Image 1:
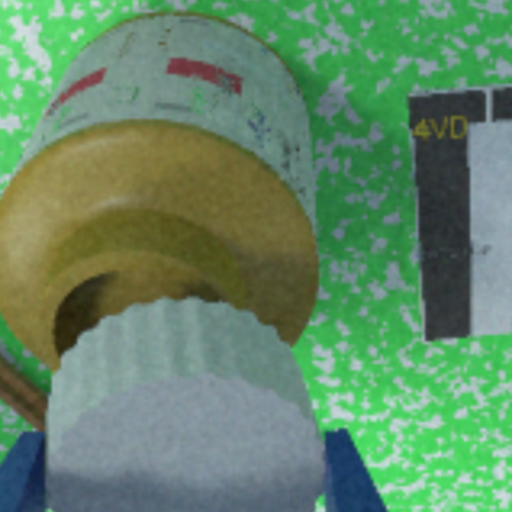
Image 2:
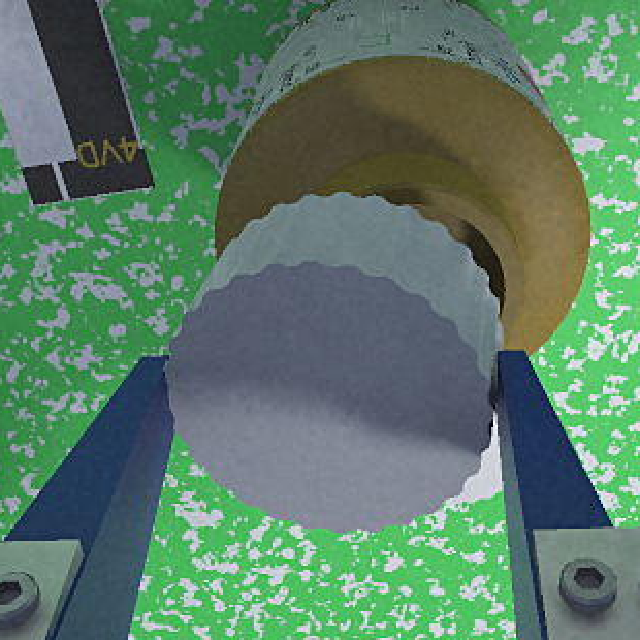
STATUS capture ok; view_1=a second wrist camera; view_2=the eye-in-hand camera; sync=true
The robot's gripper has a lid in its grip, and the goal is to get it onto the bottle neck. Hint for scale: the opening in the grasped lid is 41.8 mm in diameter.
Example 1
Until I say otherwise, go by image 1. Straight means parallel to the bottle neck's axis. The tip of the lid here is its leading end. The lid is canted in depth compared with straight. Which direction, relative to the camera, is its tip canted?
Away from the camera
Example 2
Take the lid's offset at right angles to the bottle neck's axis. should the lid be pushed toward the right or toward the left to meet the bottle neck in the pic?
toward the left
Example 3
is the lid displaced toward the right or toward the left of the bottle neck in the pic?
toward the right
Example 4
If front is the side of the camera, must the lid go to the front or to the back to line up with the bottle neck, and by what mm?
To the front, 0.7 mm.
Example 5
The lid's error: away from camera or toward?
Away from the camera.
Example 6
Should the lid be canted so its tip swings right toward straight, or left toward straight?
Right
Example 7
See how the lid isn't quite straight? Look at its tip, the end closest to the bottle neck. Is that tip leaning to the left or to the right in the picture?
Left
